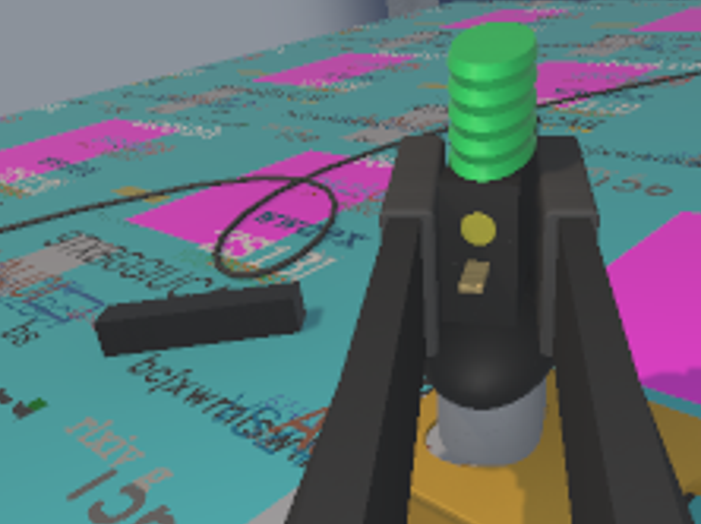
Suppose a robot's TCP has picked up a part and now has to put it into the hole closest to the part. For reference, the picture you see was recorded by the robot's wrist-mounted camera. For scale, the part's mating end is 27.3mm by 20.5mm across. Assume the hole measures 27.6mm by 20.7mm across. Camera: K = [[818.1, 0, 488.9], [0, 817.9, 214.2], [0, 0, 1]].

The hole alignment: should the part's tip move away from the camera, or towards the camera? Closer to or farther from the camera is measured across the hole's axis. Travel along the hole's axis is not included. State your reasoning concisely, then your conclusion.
Bottom at (493, 420), hole at (487, 422)
Gap along the axis ≈ 1.7 mm
Pushed straight in, it lands at (493, 427)
Its miss has a component of 6.0 px towards the camera
Scale that way ≈ 2.94 px/mm
Offset = 6.0 / 2.94 = 2.0 mm
Answer: away
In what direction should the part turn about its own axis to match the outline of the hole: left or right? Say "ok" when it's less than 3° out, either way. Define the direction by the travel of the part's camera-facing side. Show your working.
Across its bottom, its midline runs from (445, 416) to (541, 425)
Matched to the hole, that would run from (457, 401) to (531, 442)
So it's rolled about 32° right
Answer: left
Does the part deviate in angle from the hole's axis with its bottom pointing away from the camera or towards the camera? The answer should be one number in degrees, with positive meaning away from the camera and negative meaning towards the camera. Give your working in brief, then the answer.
If it were straight, the part would be seen about 55° from end-on
It's seen about 50° from end-on
Its top leans 55 - 50 = 5° towards the camera, so its bottom points away from the camera
Answer: 5
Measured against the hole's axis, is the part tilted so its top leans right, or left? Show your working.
Bottom at (493, 420)
50 mm back along its center line: (493, 195)
If it were straight, that would be at (462, 189)
The difference has a component of 30.1 px right
At about 5.62 px/mm, that's 30.1 / 5.62 = 5.4 mm
Its top leans asin(5.4 / 50) = 6° that way, so its bottom points left
Answer: right
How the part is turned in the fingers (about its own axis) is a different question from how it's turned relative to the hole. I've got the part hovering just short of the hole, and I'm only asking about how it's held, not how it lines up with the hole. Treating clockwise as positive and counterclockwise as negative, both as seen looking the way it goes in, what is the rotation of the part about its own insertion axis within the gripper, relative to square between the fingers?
8°
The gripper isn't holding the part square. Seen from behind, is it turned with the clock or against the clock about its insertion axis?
It's turned with the clock.
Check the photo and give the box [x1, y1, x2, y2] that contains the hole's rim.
[424, 385, 547, 465]
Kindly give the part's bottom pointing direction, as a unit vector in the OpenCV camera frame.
[0.00, 0.90, 0.43]
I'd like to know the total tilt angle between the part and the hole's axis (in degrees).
8
